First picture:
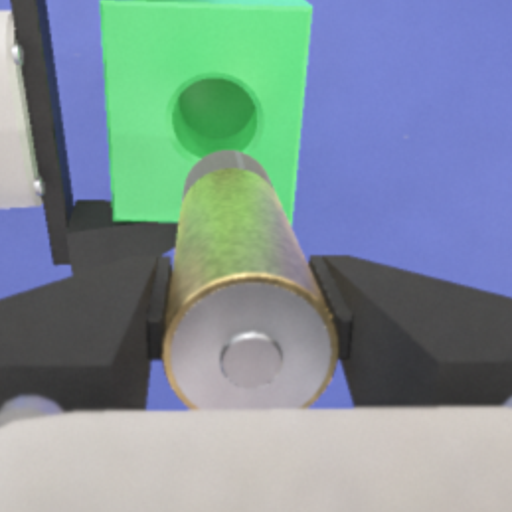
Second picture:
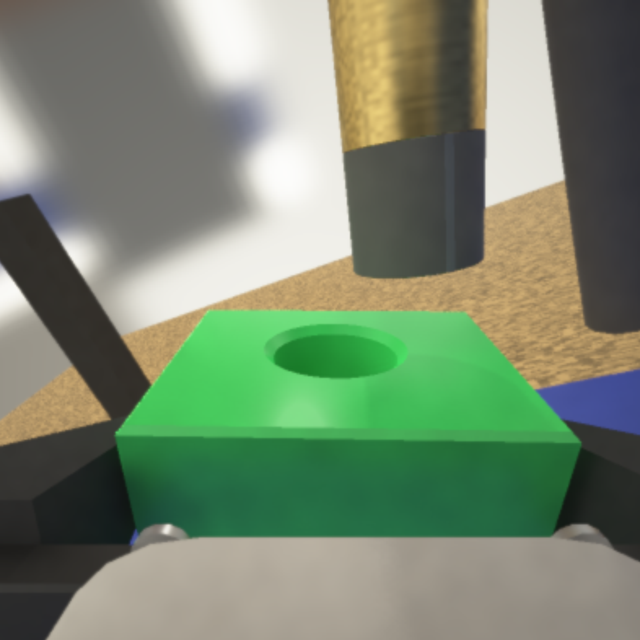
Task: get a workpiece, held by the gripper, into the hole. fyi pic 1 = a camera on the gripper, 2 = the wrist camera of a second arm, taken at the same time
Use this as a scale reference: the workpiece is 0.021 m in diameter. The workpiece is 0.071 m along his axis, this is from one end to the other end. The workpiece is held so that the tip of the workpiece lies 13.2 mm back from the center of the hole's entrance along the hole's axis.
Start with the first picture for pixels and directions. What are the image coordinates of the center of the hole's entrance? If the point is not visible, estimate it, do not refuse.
(214,122)
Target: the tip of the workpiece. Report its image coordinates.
(227,193)
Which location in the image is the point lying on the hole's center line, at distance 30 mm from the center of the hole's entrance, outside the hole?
(208,165)
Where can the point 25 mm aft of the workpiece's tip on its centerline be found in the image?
(232,228)
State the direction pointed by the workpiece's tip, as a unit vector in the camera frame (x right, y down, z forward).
[-0.02, -0.31, 0.95]
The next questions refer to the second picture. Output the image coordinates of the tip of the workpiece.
(416,265)
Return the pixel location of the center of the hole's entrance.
(335,347)
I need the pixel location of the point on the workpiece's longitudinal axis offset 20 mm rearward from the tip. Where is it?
(410,130)
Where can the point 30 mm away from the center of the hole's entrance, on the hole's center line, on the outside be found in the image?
(340,153)
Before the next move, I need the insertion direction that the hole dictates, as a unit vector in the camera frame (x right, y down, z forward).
[0.00, 0.89, 0.45]
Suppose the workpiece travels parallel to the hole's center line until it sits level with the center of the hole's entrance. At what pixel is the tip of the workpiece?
(408,339)
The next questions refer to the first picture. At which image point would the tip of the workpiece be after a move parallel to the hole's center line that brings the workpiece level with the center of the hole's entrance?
(228,172)
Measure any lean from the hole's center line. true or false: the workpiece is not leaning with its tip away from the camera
false
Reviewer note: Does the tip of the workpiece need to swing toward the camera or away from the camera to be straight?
The tip needs to swing 8° toward the camera.
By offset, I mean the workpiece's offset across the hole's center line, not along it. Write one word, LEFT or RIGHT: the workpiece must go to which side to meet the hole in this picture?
LEFT
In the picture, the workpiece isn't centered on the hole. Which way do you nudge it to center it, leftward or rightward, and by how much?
Leftward, 4.5 mm
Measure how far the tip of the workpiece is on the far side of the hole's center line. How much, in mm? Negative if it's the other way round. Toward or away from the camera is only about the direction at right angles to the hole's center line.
13.1
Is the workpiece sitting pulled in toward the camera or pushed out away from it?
Pushed out away from the camera, 13.1 mm.
